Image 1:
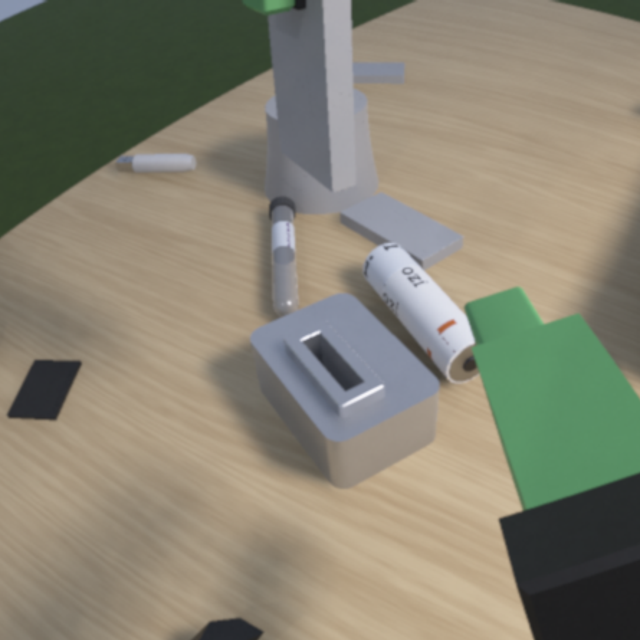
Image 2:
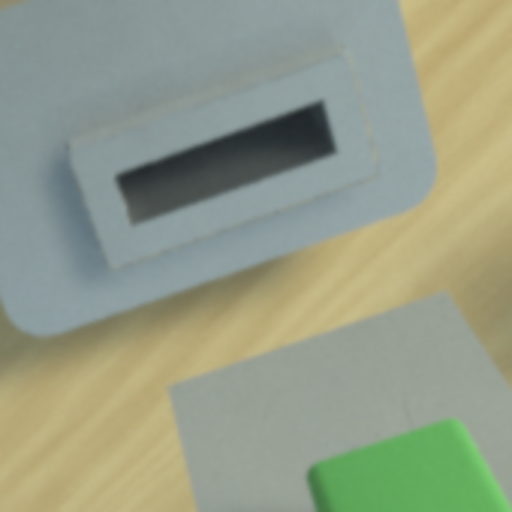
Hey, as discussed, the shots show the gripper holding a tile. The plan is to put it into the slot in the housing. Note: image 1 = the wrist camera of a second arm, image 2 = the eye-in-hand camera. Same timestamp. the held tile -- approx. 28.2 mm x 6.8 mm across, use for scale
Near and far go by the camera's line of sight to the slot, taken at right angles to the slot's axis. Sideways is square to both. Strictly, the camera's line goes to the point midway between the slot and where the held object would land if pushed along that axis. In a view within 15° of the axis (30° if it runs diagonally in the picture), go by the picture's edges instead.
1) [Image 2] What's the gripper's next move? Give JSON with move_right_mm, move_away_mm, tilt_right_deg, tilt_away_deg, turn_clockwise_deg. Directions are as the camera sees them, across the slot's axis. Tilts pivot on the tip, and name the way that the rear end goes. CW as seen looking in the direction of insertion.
{"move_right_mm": -0.1, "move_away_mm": 0.0, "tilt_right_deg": 0, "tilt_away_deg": 0, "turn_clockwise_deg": 0}
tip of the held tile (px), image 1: [316, 167]
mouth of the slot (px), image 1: [331, 360]
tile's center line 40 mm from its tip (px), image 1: [307, 23]
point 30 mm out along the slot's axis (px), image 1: [325, 289]
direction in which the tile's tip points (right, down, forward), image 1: [0.00, 0.64, 0.76]
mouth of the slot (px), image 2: [225, 165]
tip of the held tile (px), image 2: [313, 368]
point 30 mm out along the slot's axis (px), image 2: [255, 236]
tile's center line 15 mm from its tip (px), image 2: [340, 430]
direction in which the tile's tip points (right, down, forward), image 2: [-0.05, -0.53, 0.85]
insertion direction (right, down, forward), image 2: [-0.06, -0.53, 0.85]
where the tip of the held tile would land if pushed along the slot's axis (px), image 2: [226, 164]
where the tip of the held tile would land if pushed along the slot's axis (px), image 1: [332, 360]
